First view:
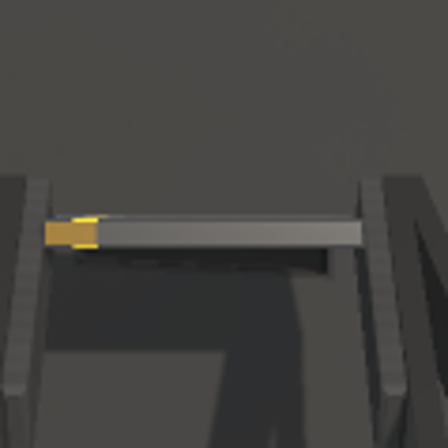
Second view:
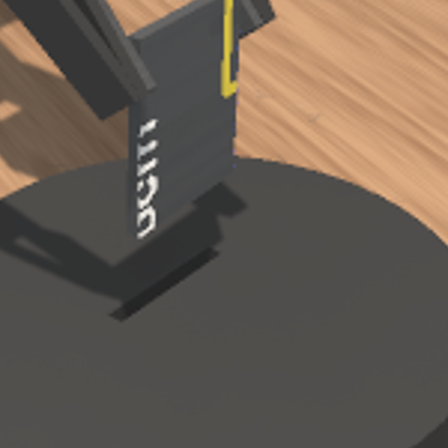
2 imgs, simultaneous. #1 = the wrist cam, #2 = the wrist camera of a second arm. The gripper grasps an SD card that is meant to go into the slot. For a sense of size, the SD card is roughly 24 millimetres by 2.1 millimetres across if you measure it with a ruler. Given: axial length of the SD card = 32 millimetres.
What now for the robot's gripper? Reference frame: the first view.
Twist the SD card 3 deg clockwise, as seen from its back end. Move the SD card 3.1 mm down in the image. Then push it straight in.
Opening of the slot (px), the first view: (203, 254)
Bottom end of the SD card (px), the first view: (205, 227)
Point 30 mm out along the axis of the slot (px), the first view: (202, 270)
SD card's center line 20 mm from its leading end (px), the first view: (204, 230)
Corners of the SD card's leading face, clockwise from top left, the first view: (74, 215), (337, 215), (337, 239), (73, 239)
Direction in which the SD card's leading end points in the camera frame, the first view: [0.01, 0.22, 0.98]
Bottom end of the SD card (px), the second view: (182, 202)
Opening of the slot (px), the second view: (166, 280)
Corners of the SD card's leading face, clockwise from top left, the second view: (127, 234), (222, 169), (233, 173), (138, 239)
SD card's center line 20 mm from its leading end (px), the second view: (185, 84)
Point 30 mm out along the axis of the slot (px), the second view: (167, 113)
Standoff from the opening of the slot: 15.9 mm
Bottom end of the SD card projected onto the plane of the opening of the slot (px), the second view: (181, 288)
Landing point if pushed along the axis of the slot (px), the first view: (205, 222)
